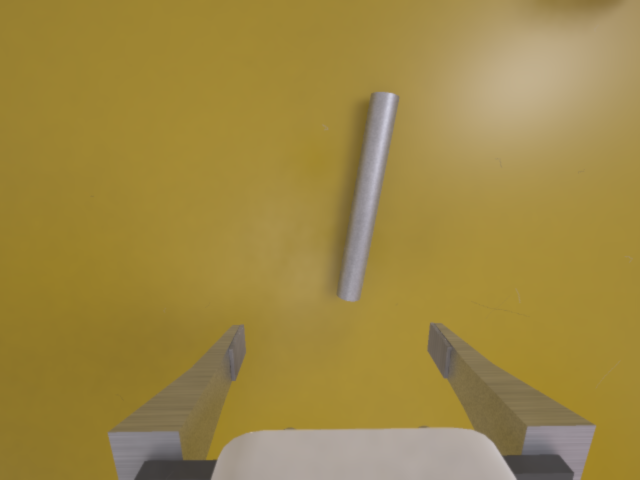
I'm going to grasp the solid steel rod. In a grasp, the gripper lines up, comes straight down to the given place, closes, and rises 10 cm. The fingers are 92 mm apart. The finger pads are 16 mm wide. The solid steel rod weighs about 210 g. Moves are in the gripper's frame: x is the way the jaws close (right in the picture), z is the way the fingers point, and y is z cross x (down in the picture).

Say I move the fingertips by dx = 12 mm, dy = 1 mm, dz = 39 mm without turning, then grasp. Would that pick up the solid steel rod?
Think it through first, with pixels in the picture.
Open fingertips: [279, 304] and [424, 302]
Their height above the table: 23 mm
Way in: clear.
Between the pads: nothing. They close 6 mm short of it.
Answer: No

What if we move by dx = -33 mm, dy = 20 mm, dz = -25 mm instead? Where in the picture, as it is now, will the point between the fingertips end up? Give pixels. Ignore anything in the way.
[264, 411]

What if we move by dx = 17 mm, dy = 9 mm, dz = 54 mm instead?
[356, 303]

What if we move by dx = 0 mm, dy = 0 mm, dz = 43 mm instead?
[332, 299]

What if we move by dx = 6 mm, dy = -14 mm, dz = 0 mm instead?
[350, 311]

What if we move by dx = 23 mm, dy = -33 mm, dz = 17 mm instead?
[379, 264]

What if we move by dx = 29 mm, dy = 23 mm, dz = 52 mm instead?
[373, 323]

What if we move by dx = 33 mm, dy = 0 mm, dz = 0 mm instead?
[402, 336]

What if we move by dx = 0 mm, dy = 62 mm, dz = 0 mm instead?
[335, 435]
